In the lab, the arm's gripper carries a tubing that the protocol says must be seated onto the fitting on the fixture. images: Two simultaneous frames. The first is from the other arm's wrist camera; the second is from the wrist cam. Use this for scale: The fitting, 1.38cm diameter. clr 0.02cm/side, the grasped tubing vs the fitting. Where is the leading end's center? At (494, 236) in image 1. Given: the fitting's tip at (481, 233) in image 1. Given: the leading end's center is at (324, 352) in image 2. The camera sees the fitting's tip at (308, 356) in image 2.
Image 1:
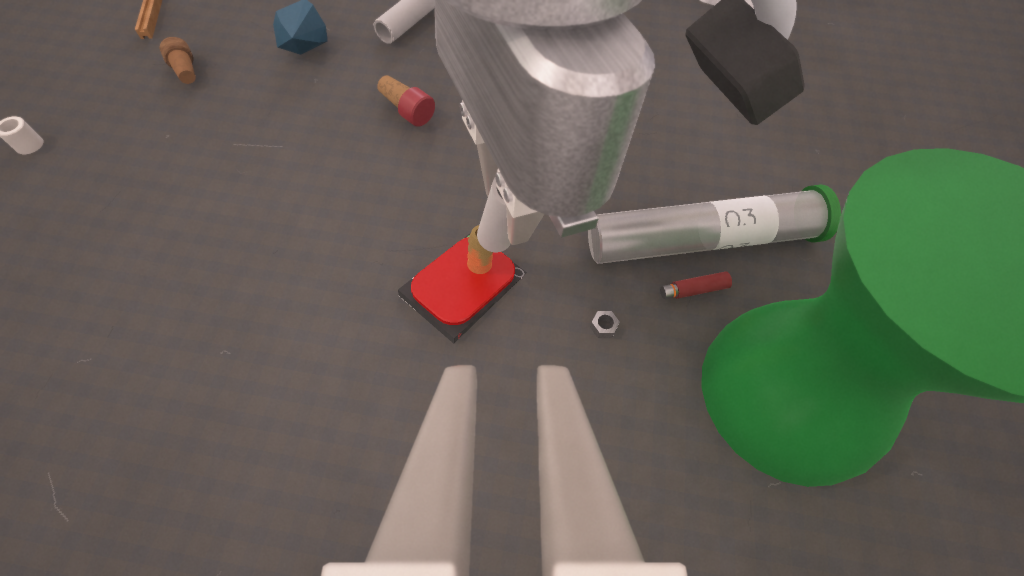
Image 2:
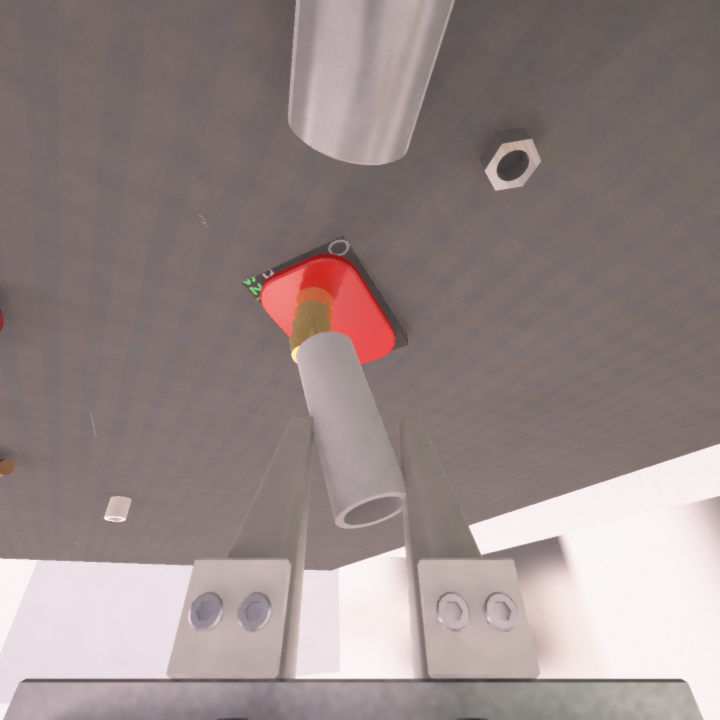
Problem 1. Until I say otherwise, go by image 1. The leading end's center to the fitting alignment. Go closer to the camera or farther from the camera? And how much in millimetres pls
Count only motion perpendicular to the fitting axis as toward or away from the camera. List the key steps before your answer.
Image 1: leading end at (494, 236), fitting at (481, 233)
Image 2: leading end at (324, 352), fitting at (308, 356)
Let g be the gap along the axis, d the offset away from image 1's camera, and s the offset to the right in image 1
s ≈ 6.6 mm
In image 1 it looks -1.0 mm out along the axis: 0.63 g + 0.77 d - 0.01 s = -1.0
In image 2 it looks -1.8 mm out along the axis: 0.75 g - 0.16 d - 0.64 s = -1.8
Solving: g = 2.5 mm, d = -3.3 mm
Final answer: farther, 3.3 mm
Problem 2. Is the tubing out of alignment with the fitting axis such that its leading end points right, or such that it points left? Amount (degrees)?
left, 6 deg
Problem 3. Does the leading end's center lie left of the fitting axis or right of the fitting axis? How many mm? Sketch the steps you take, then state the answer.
Leading end at (494, 236), fitting at (481, 233)
Gap along the axis ≈ 2.6 mm
Pushed straight on, it lands at (494, 239)
Its miss has a component of 13.0 px right
Scale that way ≈ 1.96 px/mm
Offset = 13.0 / 1.96 = 6.6 mm
Final answer: right, 6.6 mm
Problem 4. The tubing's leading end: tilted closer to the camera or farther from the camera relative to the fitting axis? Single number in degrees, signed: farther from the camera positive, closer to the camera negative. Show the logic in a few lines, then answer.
If it were straight, the tubing would be seen about 39° from end-on
It's seen about 25° from end-on
Its tail end leans 39 - 25 = 14° closer to the camera, so its leading end points farther from the camera
Final answer: 14
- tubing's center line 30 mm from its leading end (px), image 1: (504, 209)
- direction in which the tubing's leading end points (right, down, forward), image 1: [-0.19, 0.31, 0.93]
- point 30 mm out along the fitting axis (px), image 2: (298, 439)
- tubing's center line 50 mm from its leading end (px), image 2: (373, 510)
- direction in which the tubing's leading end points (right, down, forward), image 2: [-0.28, -0.73, 0.63]
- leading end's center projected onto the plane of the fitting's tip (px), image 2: (325, 346)
